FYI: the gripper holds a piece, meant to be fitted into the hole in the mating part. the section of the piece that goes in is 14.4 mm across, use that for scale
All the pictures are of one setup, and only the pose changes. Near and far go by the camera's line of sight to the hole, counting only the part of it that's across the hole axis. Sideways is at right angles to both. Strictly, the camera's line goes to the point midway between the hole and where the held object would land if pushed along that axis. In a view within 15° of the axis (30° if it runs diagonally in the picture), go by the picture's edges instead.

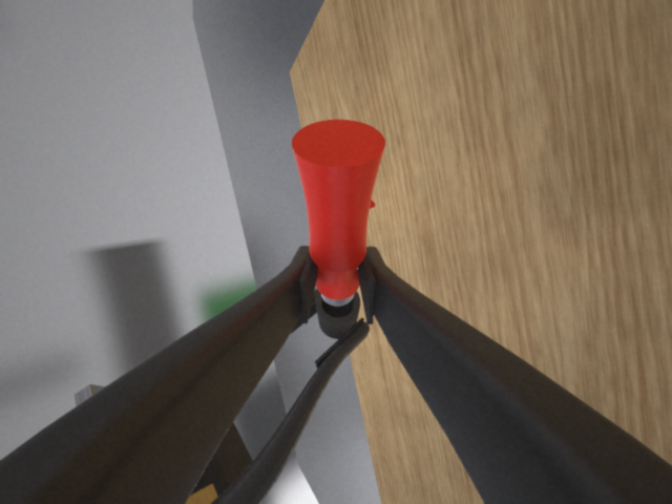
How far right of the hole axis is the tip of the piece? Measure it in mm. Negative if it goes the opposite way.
-0.2
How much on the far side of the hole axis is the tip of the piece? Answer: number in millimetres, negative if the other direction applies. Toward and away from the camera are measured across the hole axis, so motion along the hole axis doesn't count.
0.0
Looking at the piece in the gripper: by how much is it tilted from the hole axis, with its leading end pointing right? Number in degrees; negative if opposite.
0
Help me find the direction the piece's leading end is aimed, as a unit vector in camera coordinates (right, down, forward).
[0.00, 0.59, 0.80]

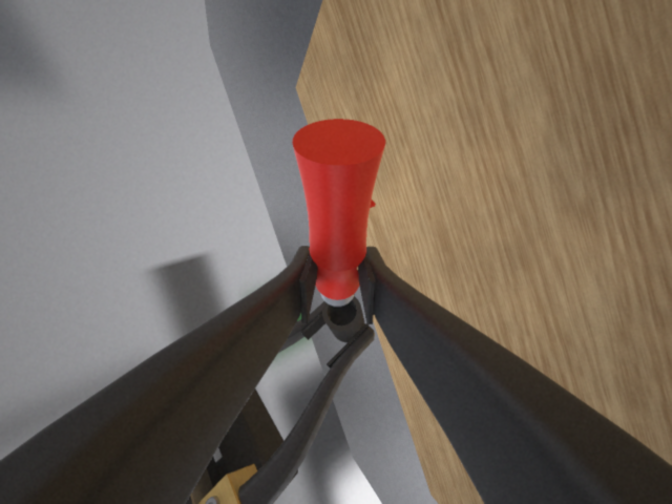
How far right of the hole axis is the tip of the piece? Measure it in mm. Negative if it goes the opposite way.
1.7
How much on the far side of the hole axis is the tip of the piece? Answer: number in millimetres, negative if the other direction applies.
-2.3
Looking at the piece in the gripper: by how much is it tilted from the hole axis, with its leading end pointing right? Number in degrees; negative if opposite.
-10
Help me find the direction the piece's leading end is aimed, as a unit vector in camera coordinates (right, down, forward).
[0.00, 0.60, 0.80]

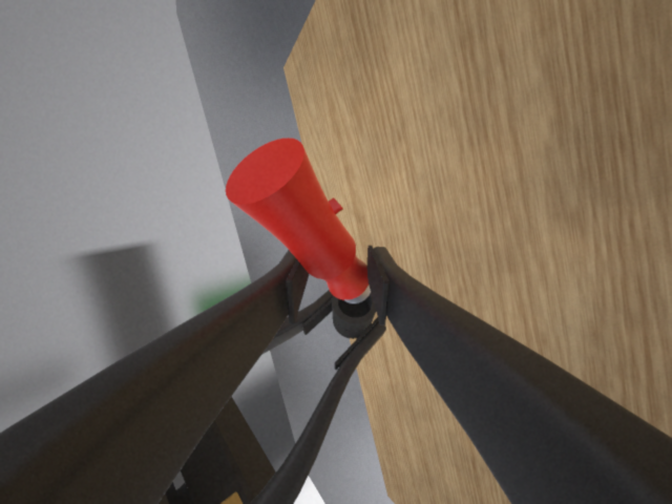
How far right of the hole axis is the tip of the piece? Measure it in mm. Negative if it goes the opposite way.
-0.6
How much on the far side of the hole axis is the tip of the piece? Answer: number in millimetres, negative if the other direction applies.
1.8
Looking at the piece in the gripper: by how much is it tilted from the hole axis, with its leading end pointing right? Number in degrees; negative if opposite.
19
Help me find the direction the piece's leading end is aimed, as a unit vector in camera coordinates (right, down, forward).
[0.35, 0.49, 0.80]

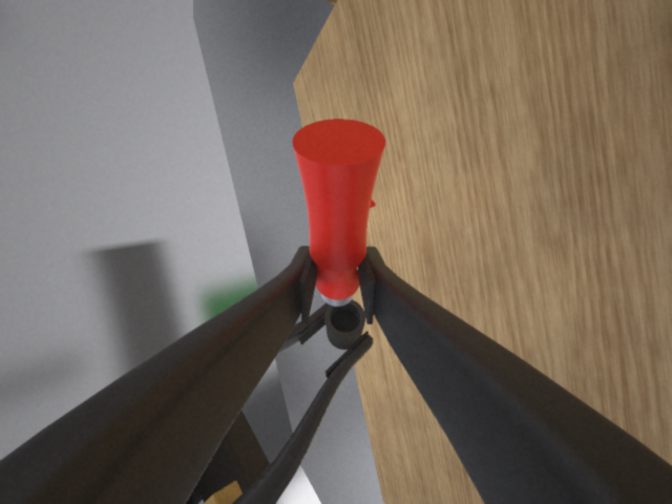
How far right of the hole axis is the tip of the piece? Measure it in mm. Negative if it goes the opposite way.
-4.0
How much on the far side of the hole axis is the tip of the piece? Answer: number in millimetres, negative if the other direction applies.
1.4
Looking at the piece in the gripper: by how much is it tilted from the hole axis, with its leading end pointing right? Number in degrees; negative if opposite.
0
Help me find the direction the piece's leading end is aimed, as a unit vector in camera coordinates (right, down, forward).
[0.00, 0.60, 0.80]

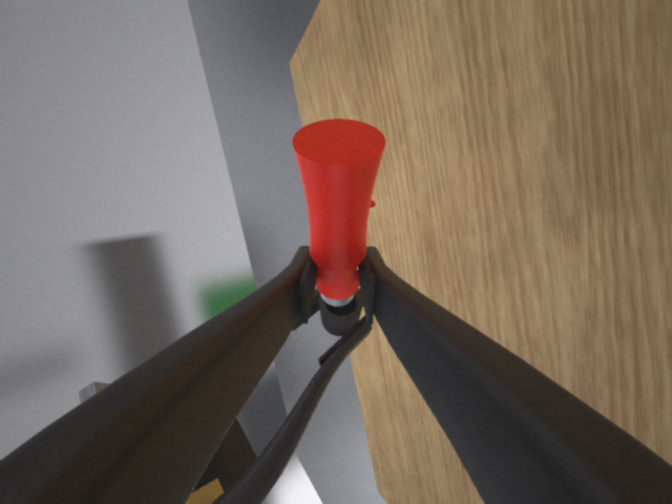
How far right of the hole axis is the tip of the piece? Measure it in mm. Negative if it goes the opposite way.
-1.8
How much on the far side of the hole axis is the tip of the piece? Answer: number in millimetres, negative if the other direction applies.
-0.7
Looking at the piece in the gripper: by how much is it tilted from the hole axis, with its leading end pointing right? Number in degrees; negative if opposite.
1
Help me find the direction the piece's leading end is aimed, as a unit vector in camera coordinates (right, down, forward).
[0.00, 0.60, 0.80]

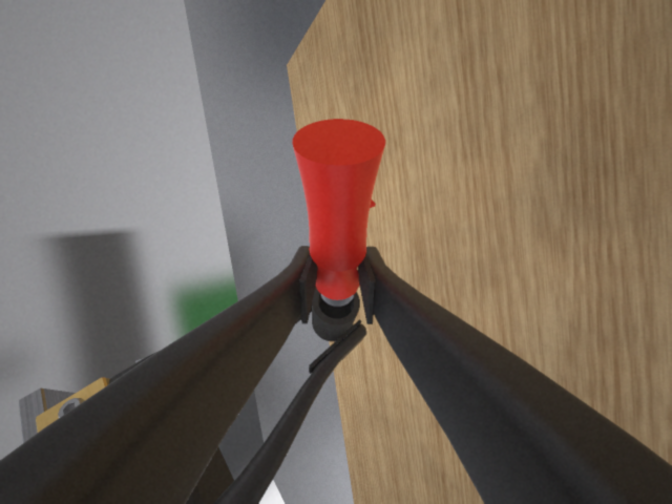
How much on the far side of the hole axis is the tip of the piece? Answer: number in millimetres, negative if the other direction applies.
2.5
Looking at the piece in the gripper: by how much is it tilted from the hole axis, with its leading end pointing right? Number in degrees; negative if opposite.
5
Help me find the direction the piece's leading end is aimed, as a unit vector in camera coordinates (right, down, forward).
[0.00, 0.60, 0.80]

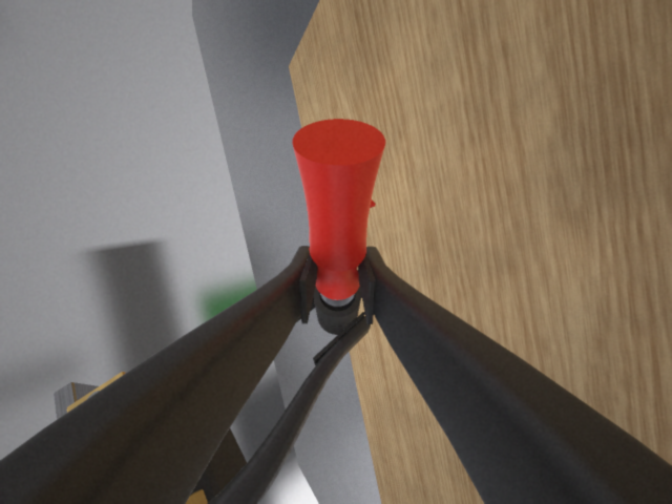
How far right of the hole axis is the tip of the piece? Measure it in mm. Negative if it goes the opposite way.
0.0
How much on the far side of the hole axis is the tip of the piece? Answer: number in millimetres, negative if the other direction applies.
0.0
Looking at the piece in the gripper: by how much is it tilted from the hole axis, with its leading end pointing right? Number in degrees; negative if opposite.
0
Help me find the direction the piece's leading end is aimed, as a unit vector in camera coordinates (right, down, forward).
[0.00, 0.60, 0.80]

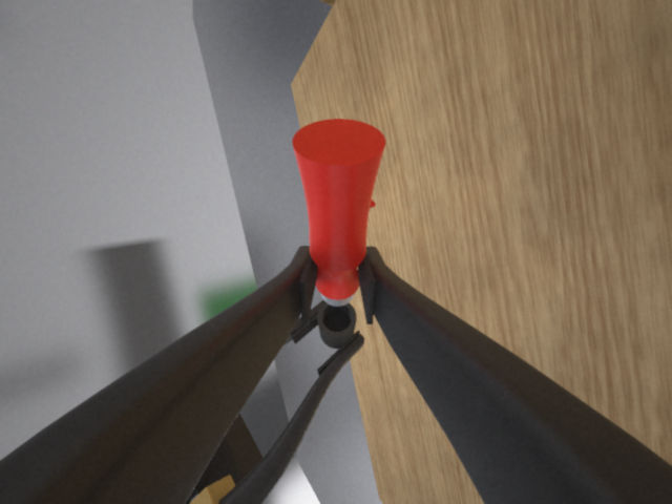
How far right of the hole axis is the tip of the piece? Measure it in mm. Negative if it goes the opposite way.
0.2
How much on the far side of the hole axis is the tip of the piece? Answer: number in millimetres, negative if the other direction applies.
0.4
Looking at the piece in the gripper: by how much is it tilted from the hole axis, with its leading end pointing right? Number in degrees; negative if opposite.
0
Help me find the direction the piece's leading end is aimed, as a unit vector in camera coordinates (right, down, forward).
[0.00, 0.60, 0.80]
